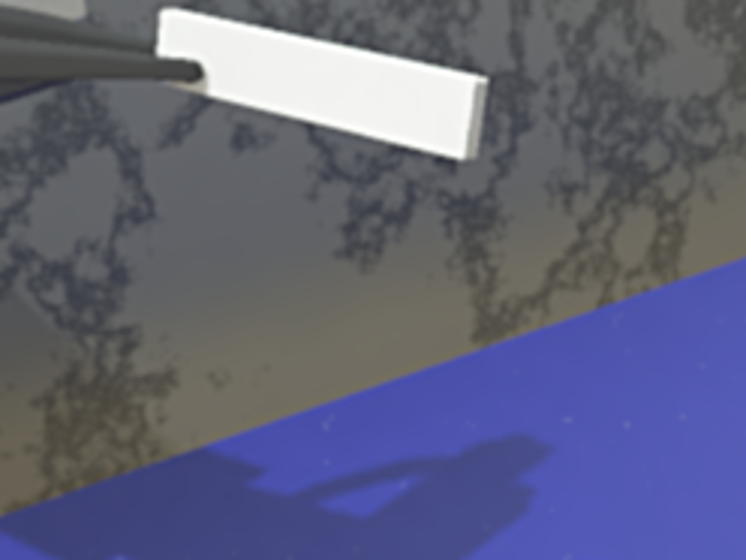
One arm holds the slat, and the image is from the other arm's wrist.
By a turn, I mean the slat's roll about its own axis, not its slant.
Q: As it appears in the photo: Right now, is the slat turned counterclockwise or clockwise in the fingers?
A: clockwise

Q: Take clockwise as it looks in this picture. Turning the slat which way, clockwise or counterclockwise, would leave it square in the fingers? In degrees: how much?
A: counterclockwise, 15 degrees

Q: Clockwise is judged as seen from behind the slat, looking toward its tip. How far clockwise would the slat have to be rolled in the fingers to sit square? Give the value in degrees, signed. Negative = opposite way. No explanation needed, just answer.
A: +15

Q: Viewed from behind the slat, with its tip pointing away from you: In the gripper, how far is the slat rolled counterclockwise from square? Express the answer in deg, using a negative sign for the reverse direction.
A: +15
